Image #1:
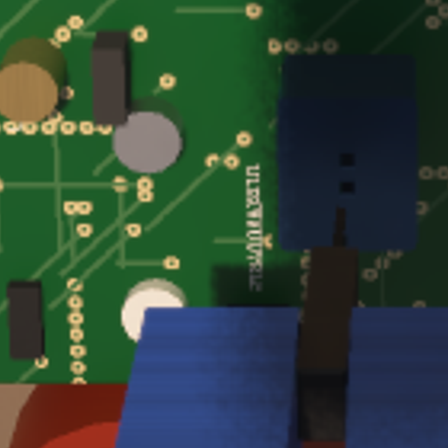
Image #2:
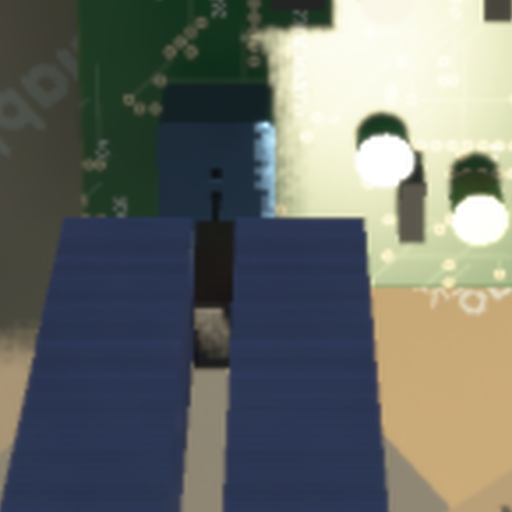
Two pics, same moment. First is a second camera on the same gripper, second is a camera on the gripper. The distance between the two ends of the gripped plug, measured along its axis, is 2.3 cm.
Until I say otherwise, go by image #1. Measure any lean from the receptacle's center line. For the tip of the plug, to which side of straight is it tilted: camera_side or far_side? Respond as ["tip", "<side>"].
["tip", "camera_side"]
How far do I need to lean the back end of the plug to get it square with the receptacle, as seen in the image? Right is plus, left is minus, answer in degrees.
1.6°
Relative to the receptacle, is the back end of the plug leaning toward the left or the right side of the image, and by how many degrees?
Toward the left side, 1.6 degrees
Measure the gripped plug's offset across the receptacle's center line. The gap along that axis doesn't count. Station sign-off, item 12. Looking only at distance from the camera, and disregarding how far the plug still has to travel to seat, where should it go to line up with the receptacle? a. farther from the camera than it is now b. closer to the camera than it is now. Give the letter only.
b
